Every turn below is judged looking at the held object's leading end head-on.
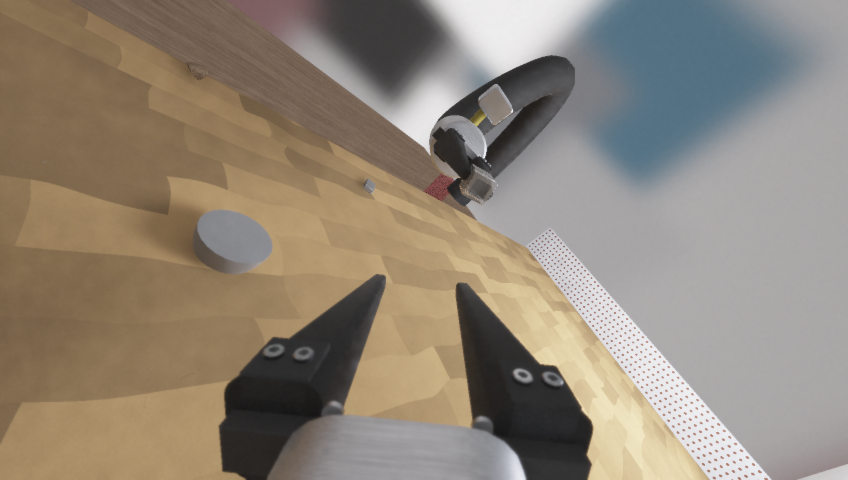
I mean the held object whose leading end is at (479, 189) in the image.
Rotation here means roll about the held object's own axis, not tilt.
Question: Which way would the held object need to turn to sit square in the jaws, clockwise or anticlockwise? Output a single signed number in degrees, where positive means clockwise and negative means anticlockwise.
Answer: 15
